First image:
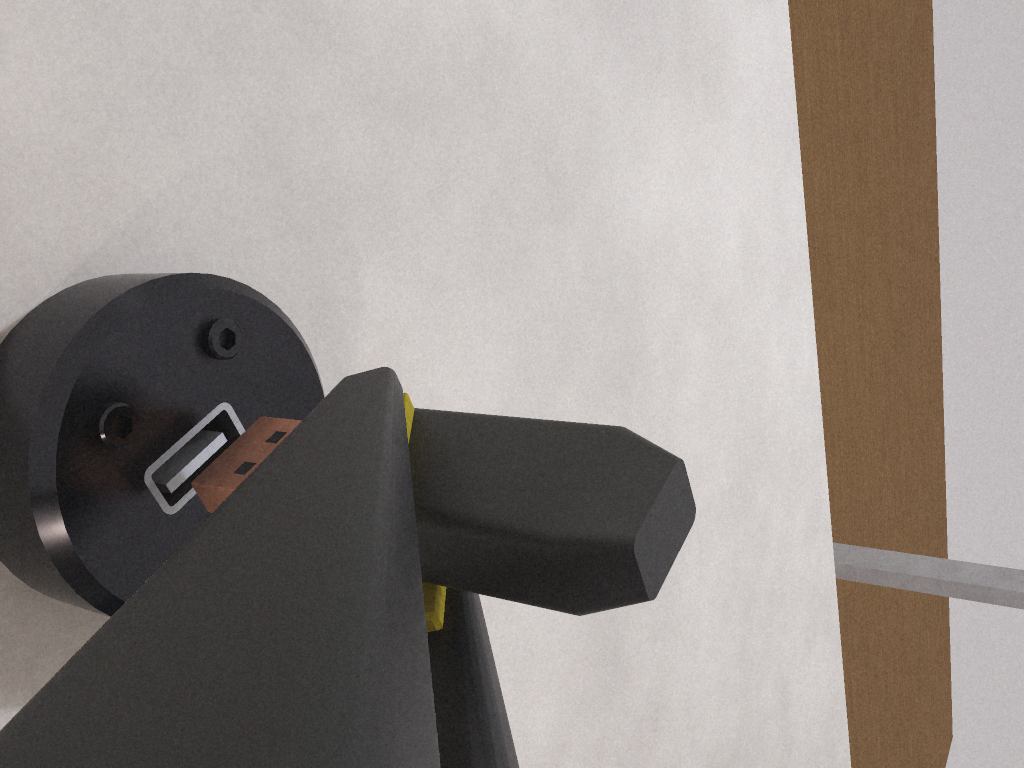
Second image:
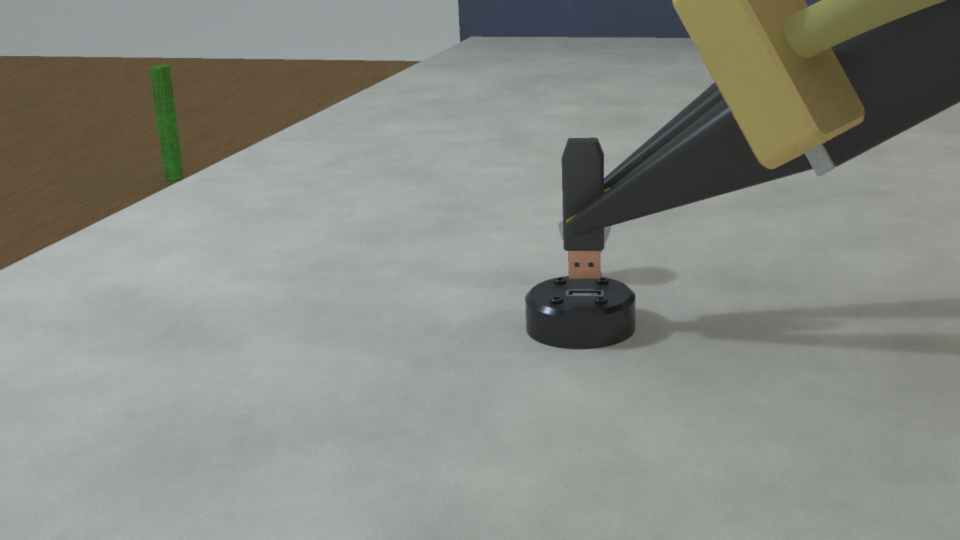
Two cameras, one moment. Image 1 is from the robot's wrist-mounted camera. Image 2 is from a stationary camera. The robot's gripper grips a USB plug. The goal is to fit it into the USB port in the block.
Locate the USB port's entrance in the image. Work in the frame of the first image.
(198, 456)
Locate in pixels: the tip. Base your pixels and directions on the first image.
(235, 462)
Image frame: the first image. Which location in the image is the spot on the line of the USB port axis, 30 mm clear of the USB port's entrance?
(392, 486)
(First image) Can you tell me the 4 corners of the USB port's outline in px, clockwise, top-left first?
(149, 475), (224, 408), (242, 439), (170, 508)
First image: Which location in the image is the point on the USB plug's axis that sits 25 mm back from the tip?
(403, 488)
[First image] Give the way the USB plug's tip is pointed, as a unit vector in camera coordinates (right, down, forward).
[-0.83, -0.05, 0.55]
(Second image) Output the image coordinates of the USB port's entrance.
(584, 292)
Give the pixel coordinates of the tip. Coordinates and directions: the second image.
(584, 277)
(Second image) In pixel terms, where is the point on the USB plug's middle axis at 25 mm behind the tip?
(583, 214)
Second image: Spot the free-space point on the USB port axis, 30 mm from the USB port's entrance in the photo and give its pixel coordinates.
(583, 217)
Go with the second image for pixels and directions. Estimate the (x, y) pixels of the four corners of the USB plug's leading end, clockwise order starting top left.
(569, 275), (600, 275), (600, 279), (568, 279)
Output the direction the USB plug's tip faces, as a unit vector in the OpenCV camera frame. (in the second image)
[0.04, 0.94, 0.33]
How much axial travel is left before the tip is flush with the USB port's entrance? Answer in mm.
6 mm
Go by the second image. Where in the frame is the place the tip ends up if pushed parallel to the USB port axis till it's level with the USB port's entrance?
(584, 292)
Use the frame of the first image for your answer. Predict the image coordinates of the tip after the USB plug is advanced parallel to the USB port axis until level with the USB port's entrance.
(198, 457)
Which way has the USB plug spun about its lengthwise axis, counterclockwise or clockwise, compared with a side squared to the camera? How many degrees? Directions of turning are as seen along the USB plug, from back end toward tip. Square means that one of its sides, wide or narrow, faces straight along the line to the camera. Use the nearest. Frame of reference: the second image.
2.7° clockwise
